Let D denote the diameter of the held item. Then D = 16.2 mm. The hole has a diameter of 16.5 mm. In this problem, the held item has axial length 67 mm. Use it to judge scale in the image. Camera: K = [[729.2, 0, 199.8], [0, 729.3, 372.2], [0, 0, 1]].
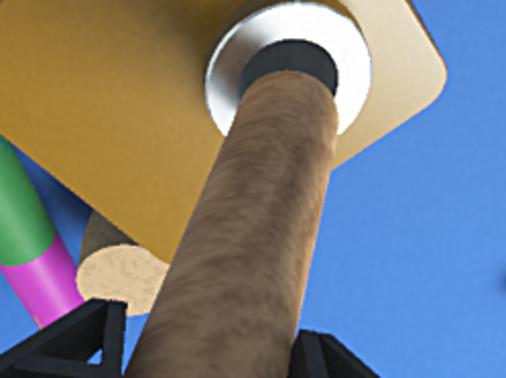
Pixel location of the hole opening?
(288, 87)
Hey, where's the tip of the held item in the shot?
(288, 119)
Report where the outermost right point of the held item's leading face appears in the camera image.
(334, 110)
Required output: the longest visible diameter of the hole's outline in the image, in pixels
106
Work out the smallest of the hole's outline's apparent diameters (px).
91
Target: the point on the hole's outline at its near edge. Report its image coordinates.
(277, 40)
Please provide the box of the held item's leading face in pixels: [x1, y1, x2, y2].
[243, 73, 335, 162]
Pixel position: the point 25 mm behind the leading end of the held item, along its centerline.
(261, 205)
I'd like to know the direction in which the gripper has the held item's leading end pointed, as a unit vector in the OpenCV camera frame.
[0.23, -0.70, 0.68]
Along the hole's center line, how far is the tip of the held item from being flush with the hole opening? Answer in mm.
6 mm
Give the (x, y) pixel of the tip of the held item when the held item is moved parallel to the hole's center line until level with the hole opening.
(283, 99)
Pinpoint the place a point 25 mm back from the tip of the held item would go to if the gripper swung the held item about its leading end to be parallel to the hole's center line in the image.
(313, 223)
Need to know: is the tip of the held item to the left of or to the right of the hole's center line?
left
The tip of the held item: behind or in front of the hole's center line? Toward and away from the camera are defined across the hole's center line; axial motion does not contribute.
behind
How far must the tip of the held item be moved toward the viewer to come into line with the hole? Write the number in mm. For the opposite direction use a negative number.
2
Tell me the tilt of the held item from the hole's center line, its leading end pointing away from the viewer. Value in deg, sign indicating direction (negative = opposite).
11
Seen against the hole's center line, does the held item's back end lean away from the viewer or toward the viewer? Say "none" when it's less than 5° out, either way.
toward
